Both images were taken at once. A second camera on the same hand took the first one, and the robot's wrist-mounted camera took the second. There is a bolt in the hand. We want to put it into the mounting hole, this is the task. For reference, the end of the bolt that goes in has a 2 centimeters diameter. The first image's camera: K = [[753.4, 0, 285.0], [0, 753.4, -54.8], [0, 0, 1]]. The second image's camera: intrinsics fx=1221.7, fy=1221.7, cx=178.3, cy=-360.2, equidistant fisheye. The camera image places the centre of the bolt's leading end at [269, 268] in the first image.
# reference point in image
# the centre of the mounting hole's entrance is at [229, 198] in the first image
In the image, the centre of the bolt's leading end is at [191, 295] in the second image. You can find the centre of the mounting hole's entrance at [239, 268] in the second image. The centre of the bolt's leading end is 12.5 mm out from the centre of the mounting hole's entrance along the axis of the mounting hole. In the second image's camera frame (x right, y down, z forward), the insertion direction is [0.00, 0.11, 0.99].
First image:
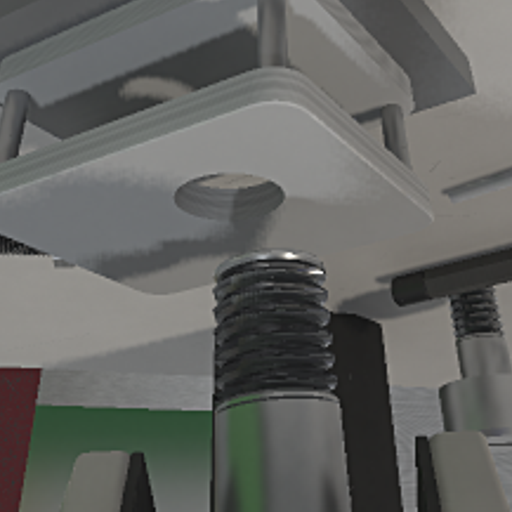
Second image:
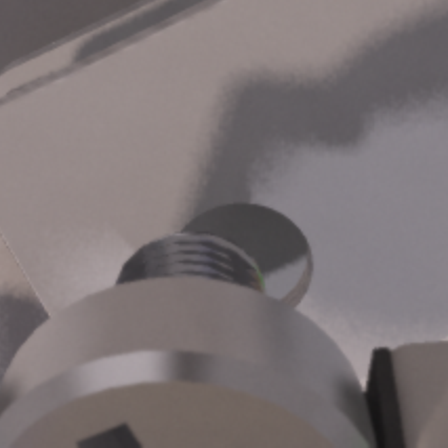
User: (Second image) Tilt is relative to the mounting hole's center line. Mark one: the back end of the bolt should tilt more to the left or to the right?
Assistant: right
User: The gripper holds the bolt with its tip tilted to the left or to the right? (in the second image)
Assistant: The tip is tilted to the right.
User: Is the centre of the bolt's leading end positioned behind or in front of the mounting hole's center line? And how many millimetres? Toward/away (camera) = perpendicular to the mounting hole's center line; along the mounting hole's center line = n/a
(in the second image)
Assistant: in front, 2.0 mm
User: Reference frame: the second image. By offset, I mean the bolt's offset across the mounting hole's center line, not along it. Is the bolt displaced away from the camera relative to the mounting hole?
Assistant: No
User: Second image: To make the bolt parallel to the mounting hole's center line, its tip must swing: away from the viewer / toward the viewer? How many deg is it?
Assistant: 0°
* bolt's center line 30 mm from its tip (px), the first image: [281, 477]
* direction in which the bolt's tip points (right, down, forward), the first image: [-0.07, -0.73, 0.67]
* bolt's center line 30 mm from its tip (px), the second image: [183, 407]
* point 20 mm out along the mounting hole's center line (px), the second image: [247, 330]
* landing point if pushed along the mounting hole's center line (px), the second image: [190, 259]
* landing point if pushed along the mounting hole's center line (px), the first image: [267, 199]
